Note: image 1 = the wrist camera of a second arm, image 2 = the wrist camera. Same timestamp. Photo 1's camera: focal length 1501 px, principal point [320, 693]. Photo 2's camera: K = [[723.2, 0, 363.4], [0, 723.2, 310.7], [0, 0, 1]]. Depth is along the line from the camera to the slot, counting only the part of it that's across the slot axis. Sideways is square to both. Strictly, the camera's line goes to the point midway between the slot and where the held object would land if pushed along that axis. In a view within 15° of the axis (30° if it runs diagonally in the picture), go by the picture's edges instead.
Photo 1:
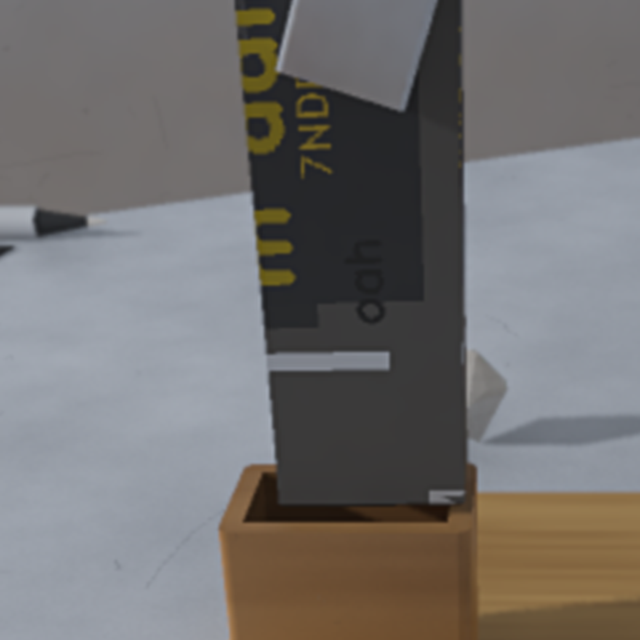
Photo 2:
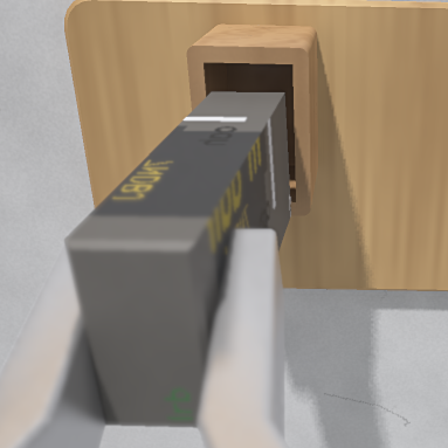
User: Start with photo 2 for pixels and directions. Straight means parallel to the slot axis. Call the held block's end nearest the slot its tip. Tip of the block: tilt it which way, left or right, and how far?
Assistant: 2° to the left

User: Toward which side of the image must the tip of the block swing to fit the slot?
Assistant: Left

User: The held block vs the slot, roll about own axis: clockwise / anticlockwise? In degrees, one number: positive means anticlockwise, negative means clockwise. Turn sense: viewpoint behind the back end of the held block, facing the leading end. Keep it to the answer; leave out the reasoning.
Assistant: 1

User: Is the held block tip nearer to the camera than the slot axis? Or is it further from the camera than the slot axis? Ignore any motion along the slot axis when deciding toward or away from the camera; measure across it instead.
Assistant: Further

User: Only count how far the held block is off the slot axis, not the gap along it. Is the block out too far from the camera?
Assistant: Yes

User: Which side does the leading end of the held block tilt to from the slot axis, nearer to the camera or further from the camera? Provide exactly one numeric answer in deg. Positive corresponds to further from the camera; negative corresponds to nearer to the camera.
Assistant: -1

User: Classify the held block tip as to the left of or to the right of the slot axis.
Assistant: Right

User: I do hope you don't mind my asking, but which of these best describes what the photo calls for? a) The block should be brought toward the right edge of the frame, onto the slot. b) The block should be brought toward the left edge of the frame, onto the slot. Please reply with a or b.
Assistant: b
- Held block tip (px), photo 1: [375, 485]
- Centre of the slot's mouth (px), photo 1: [351, 496]
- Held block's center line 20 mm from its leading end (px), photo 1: [368, 346]
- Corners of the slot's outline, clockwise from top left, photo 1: [262, 472], [455, 471], [447, 522], [241, 522]
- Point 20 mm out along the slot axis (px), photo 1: [343, 356]
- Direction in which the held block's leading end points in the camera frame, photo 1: [0.07, 0.83, 0.55]
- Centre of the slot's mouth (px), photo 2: [251, 135]
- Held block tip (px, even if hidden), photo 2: [253, 154]
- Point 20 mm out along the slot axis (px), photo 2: [236, 166]
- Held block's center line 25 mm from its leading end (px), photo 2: [228, 198]
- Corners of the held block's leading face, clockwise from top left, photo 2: [216, 95], [281, 95], [287, 209], [227, 208]
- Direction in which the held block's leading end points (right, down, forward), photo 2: [0.04, -0.49, 0.87]
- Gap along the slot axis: 1.5 mm
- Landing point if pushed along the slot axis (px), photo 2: [254, 152]
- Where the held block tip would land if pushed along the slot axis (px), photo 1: [376, 495]

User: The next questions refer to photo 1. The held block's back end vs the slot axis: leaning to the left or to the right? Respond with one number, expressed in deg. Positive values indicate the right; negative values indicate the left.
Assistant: 0
